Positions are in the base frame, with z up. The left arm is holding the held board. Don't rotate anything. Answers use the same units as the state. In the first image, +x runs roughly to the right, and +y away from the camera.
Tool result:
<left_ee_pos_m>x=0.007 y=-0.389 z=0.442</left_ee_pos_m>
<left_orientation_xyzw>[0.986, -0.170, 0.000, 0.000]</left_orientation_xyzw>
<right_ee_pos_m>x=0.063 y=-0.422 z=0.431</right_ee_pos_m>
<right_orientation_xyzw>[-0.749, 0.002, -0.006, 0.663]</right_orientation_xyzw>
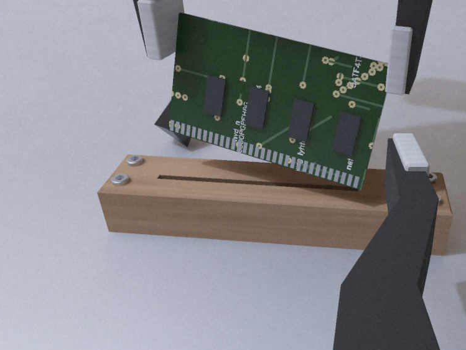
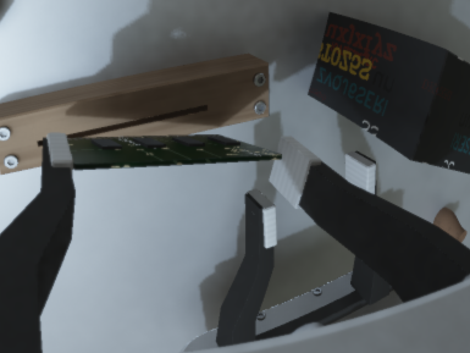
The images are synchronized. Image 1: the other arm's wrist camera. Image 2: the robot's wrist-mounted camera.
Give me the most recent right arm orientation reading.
[-0.749, 0.002, -0.006, 0.663]
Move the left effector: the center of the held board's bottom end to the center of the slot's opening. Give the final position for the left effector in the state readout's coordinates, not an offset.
x=0.005 y=-0.387 z=0.432
